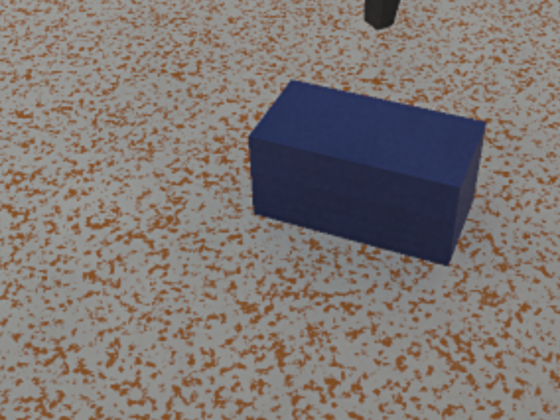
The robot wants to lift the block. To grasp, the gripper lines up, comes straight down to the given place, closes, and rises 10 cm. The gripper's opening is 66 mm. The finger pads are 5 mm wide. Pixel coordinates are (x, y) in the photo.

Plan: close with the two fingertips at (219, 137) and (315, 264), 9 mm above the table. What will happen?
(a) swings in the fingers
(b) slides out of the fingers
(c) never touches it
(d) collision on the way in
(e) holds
b
